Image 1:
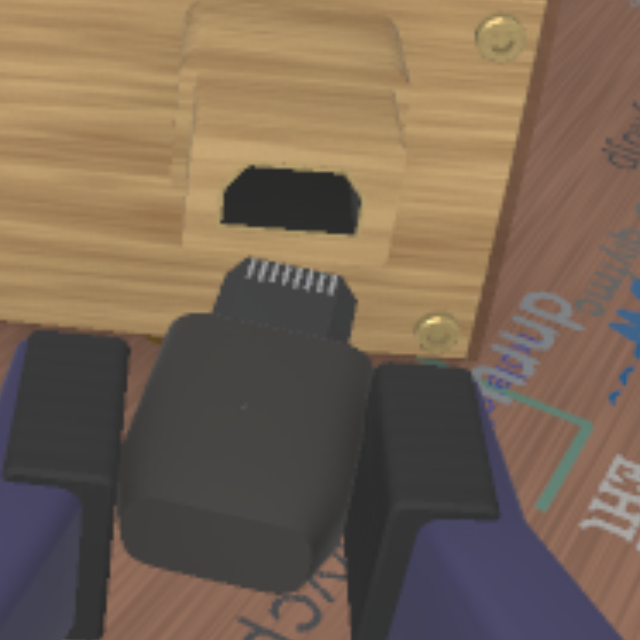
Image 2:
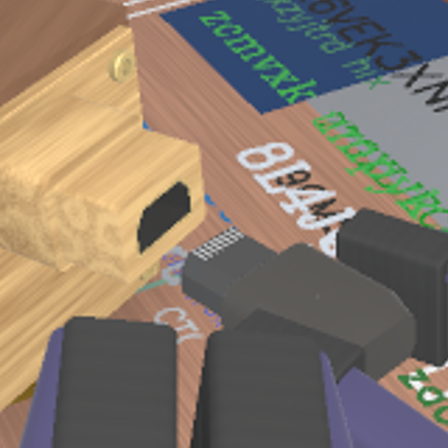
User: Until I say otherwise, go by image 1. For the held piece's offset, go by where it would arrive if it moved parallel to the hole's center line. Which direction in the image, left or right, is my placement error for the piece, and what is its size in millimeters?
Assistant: Left, 0.7 mm
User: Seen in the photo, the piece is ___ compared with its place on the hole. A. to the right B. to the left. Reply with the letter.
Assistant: B
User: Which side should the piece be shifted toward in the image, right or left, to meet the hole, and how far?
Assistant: Right, 0.7 mm
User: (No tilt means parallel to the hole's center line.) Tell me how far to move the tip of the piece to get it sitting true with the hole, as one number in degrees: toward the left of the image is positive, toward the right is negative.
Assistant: 11°
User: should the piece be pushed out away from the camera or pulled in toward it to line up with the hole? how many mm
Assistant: pulled in toward the camera, 5.9 mm
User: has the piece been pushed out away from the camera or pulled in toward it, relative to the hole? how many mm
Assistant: pushed out away from the camera, 5.9 mm
